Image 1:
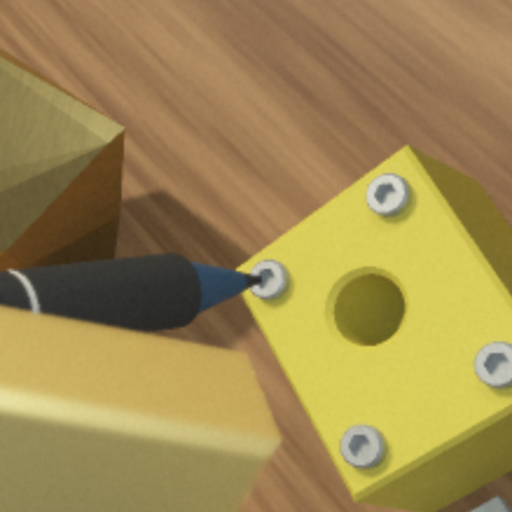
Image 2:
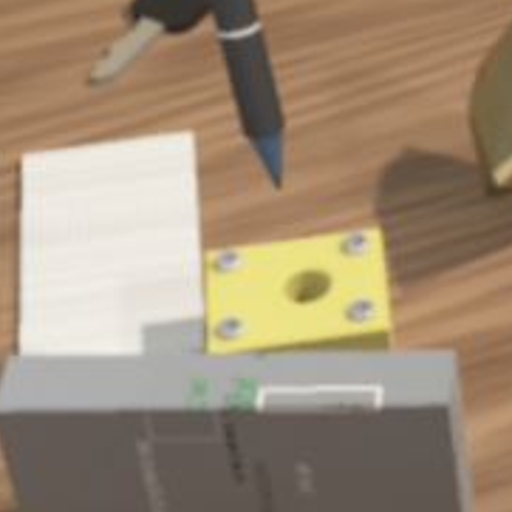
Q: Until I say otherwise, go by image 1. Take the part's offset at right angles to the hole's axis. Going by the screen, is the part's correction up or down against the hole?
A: The correction is up on the screen.
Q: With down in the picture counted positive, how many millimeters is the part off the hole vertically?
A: 0.9 mm
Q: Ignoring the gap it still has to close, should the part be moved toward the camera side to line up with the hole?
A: No
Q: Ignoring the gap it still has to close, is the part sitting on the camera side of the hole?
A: Yes
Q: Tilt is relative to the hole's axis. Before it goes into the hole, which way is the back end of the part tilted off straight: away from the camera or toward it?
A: The back end is tilted 8° away from the camera.
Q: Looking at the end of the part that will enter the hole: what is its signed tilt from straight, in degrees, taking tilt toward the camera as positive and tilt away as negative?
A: 8°
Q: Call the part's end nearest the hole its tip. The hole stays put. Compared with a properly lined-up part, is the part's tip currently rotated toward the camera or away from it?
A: The tip is rotated 8° toward the camera.
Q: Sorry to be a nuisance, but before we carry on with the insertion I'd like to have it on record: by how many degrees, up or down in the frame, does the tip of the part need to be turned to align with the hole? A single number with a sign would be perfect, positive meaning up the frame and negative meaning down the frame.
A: -19°
